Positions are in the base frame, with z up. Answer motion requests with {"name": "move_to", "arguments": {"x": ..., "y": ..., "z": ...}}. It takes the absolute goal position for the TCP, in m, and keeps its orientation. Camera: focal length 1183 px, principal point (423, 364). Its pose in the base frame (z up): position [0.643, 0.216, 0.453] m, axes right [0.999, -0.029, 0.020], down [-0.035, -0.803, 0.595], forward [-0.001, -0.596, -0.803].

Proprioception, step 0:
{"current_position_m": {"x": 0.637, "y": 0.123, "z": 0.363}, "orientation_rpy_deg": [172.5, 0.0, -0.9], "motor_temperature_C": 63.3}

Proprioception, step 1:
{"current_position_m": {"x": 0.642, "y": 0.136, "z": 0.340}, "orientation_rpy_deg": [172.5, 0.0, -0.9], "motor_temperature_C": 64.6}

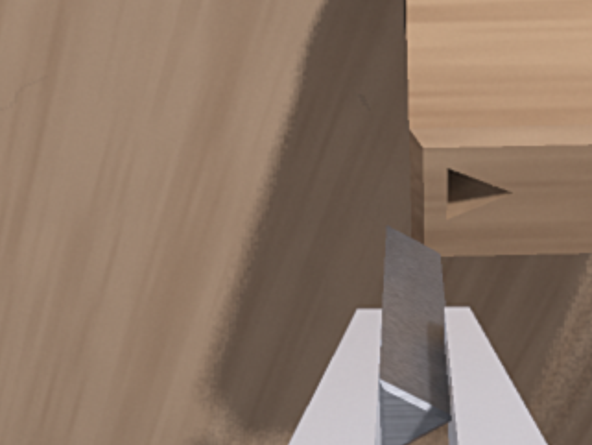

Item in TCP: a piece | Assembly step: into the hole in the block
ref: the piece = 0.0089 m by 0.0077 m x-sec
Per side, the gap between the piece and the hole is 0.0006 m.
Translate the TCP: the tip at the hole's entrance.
{"name": "move_to", "arguments": {"x": 0.651, "y": 0.145, "z": 0.339}}
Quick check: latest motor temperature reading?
64.6 C
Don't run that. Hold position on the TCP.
{"name": "move_to", "arguments": {"x": 0.642, "y": 0.136, "z": 0.340}}
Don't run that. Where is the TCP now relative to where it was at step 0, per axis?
{"x": 0.005, "y": 0.013, "z": -0.023}
